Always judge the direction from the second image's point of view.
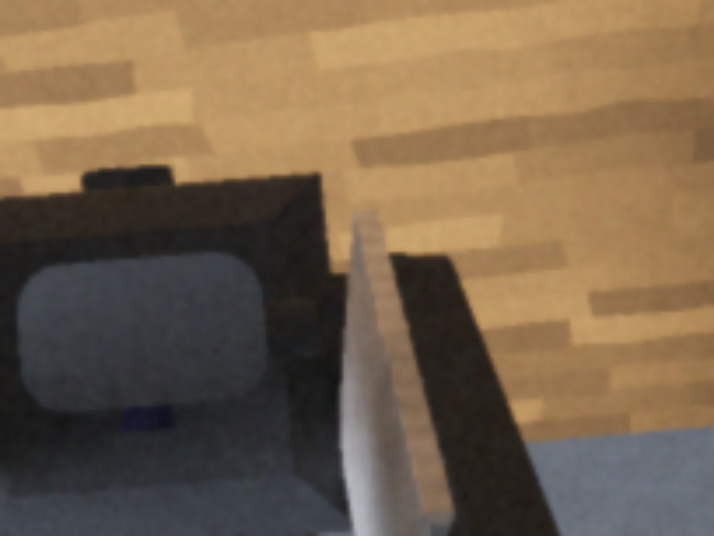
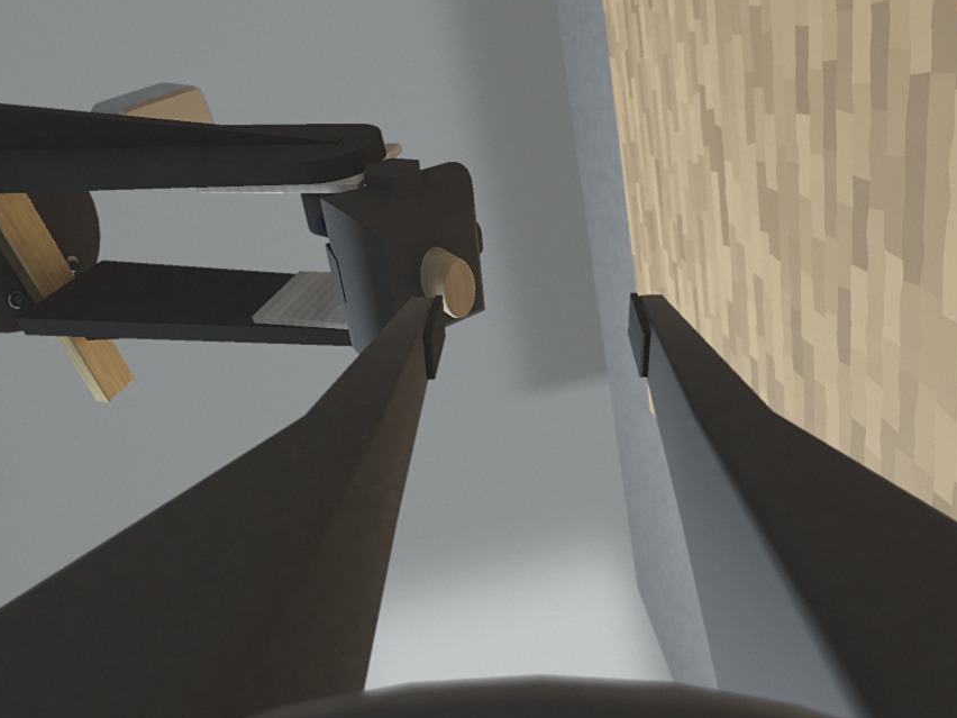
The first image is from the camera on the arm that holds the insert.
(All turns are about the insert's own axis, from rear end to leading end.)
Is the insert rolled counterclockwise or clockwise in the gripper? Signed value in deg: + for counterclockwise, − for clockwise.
-6
